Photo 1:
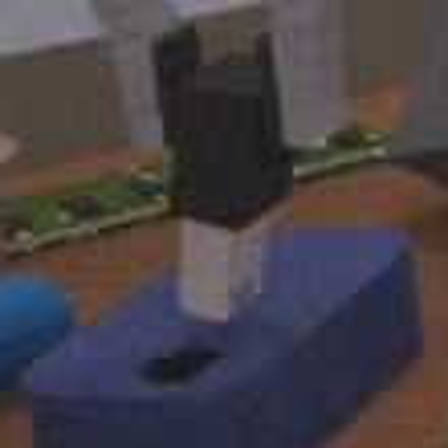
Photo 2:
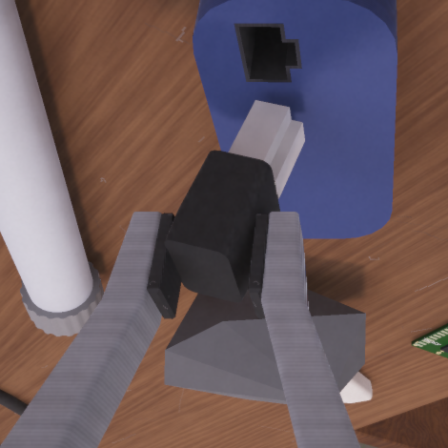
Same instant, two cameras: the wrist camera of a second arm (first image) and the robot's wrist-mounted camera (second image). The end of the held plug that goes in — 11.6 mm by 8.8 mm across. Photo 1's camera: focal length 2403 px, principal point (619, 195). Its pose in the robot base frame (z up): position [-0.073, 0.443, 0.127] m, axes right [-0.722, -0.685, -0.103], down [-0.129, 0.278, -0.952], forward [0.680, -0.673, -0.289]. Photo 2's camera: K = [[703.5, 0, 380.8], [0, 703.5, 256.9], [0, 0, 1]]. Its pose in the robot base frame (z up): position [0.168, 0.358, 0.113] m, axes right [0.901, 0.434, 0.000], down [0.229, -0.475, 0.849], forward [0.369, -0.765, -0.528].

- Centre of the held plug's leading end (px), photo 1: (220, 302)
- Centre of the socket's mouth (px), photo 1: (183, 365)
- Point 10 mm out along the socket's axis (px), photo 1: (172, 295)
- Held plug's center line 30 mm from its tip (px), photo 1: (240, 103)
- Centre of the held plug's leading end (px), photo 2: (276, 124)
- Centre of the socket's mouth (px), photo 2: (264, 54)
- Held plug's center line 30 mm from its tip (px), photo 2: (214, 252)
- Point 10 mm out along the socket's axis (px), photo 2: (258, 95)
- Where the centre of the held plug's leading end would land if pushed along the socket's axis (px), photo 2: (278, 109)
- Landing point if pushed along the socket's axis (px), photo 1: (224, 329)

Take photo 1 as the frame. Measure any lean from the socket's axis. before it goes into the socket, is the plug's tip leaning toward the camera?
no

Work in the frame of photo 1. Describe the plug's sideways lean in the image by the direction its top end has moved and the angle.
Right, 13°

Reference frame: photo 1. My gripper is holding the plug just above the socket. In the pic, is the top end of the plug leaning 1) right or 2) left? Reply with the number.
1

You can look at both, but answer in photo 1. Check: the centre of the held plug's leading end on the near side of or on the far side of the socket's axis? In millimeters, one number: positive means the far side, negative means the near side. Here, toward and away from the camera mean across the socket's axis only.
+12

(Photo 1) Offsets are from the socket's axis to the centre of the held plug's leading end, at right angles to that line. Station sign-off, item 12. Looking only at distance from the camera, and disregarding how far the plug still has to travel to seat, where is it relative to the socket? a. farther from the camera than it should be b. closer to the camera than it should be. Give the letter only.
a
